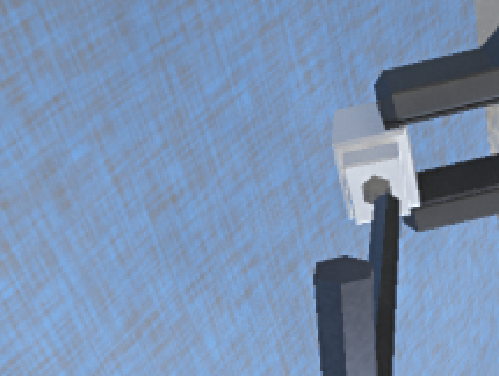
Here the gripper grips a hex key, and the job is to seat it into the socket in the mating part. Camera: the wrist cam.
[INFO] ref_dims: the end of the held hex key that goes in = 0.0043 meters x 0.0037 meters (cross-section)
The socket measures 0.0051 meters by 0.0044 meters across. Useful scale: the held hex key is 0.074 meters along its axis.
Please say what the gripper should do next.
Tilt the hex key's rear end 3° right, pivoting on its leading end. Turn it 10° counterclockwise, as seen from its rear end. Move the hex key 2 mm left and 2 mm away from the camera. Then slide it straight in.

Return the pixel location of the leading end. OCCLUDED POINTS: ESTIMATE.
(387, 206)

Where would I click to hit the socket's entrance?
(376, 191)

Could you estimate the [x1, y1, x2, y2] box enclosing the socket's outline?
[361, 175, 392, 206]

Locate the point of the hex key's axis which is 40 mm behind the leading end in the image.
(376, 353)

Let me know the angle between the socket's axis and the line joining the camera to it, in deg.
21°

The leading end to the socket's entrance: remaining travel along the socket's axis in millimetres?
11 mm

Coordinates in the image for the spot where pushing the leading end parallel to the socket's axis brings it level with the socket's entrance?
(386, 177)

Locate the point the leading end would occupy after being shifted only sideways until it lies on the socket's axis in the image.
(377, 221)
